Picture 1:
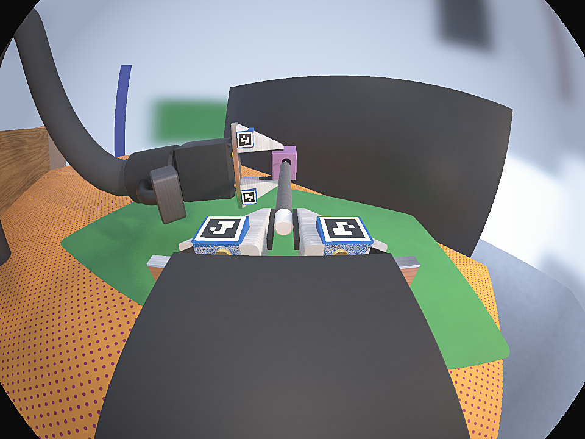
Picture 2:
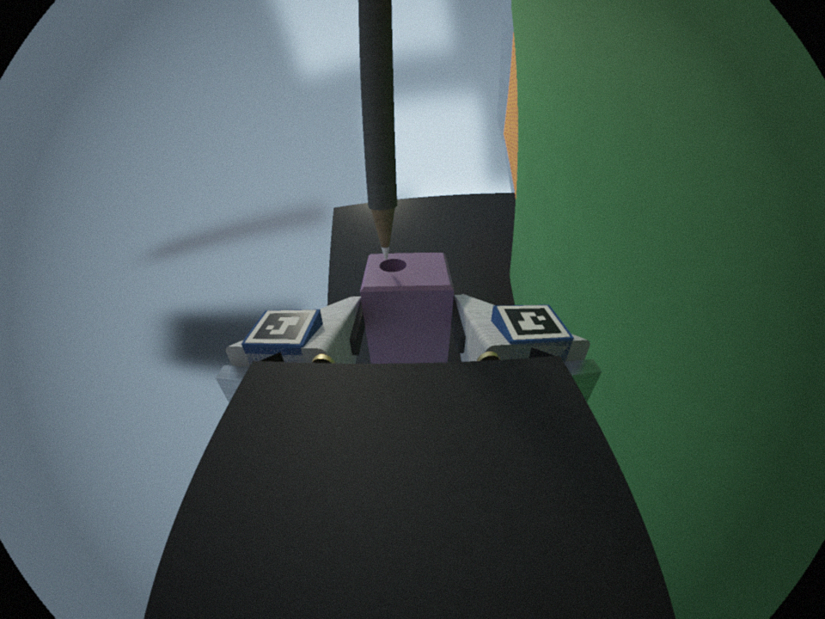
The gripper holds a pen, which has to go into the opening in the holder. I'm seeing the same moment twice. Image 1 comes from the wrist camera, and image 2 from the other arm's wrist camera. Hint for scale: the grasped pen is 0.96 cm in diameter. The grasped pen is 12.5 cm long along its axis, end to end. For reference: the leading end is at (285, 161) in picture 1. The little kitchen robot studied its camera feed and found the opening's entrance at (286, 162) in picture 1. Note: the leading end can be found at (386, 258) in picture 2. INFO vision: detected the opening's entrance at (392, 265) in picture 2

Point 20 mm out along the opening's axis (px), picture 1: (286, 168)
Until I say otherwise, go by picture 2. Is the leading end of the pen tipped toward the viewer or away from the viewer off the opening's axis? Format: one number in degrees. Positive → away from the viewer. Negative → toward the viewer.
0
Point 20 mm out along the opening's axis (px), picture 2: (390, 213)
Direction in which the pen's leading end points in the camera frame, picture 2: [0.01, 0.79, 0.61]
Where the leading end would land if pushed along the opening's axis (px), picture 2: (386, 266)
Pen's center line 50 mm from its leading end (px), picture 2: (378, 113)
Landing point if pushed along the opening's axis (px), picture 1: (285, 160)
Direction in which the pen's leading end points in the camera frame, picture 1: [-0.02, -0.51, 0.86]
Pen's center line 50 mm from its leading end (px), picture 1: (284, 177)
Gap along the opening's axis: 3.2 mm
